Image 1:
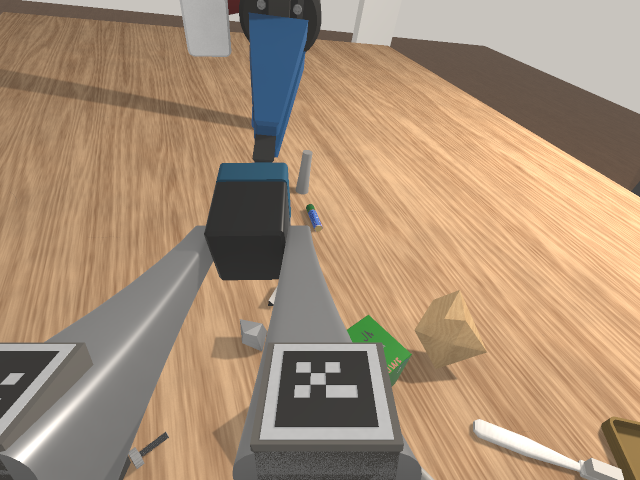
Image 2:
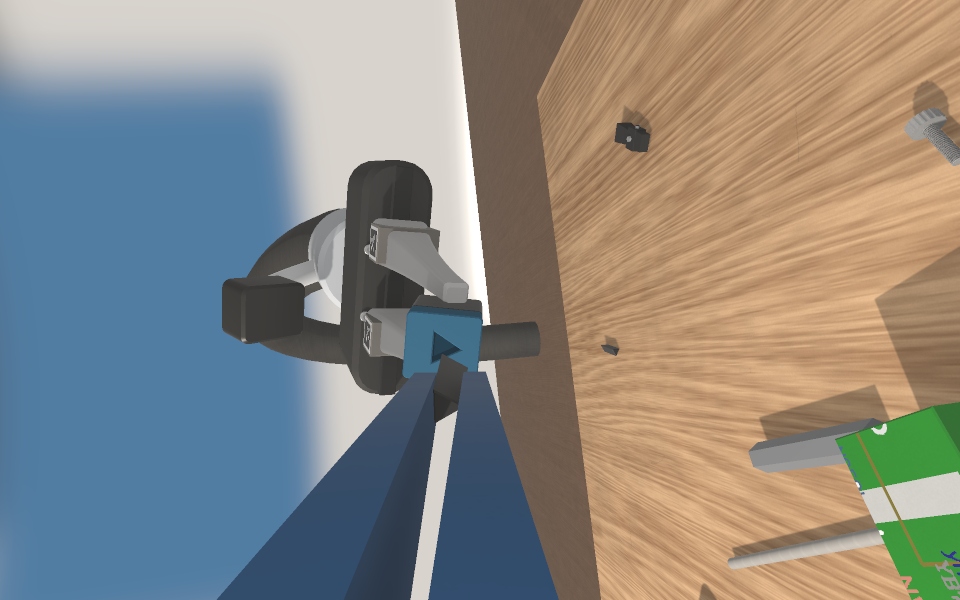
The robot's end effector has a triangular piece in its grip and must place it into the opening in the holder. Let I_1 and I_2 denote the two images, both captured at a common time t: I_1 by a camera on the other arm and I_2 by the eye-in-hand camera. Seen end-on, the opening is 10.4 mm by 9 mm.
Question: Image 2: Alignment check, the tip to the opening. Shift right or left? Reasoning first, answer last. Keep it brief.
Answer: Tip at [450, 367], opening at [442, 348]
Gap along the axis ≈ 17.9 mm
Pushed straight in, it lands at [453, 349]
Its miss has a component of 11.8 px right
Scale that way ≈ 3.13 px/mm
Offset = 11.8 / 3.13 = 3.8 mm
So: Left
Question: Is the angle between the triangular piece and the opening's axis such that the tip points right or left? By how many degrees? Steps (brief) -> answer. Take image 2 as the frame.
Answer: Tip at [450, 367]
20 mm back along its center line: [446, 392]
If it were straight, that would be at [446, 392]
The difference has a component of 0.0 px left
At about 4.06 px/mm, that's 0.0 / 4.06 = 0.0 mm
Its rear end leans asin(0.0 / 20) = 0° that way
So: 0°
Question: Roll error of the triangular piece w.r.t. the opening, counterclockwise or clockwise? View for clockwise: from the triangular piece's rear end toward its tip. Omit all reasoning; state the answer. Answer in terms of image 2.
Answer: Counterclockwise
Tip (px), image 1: [263, 165]
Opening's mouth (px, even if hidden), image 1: [257, 189]
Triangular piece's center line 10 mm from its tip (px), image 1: [264, 149]
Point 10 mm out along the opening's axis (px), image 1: [260, 170]
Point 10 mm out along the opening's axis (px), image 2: [439, 357]
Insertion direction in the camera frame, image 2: [0.00, -0.18, 0.98]
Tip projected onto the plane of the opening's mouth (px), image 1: [259, 197]
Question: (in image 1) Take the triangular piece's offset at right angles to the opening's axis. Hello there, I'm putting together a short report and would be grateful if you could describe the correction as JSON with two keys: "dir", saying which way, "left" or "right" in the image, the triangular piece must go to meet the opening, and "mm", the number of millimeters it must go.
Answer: {"dir": "left", "mm": 0.9}
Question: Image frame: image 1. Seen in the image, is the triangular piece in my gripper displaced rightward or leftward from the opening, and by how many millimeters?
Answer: Rightward, 0.9 mm
